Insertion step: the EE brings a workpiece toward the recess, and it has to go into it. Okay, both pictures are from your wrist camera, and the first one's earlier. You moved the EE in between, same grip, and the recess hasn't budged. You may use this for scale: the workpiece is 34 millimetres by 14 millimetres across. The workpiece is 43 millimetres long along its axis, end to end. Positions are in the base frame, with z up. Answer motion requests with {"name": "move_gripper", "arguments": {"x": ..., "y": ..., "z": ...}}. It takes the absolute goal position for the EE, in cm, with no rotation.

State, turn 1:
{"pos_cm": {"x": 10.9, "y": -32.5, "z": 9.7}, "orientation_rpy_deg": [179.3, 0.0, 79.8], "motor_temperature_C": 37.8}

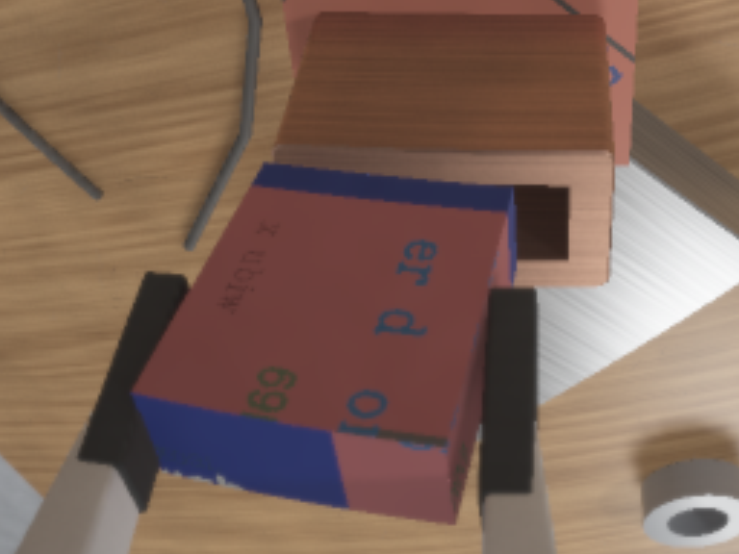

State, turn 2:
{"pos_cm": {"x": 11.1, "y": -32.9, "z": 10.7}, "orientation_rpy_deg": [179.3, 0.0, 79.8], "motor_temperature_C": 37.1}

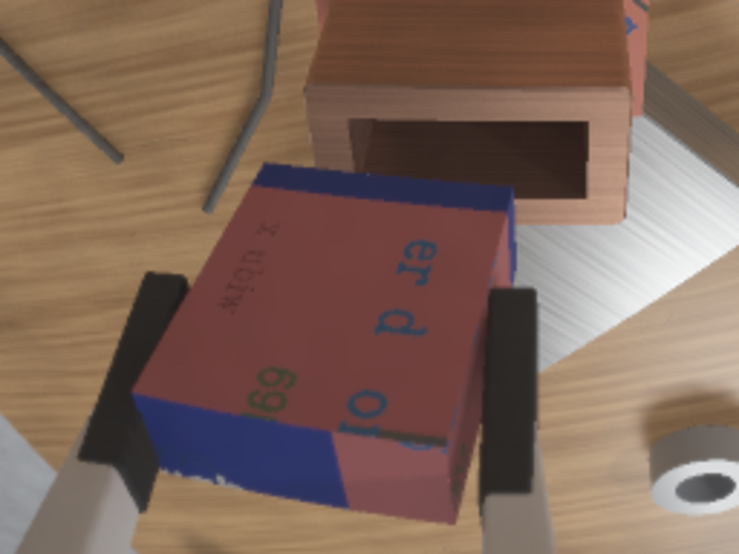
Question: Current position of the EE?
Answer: {"x": 11.1, "y": -32.9, "z": 10.7}

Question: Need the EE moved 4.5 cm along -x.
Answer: {"name": "move_gripper", "arguments": {"x": 6.6, "y": -32.9, "z": 10.7}}
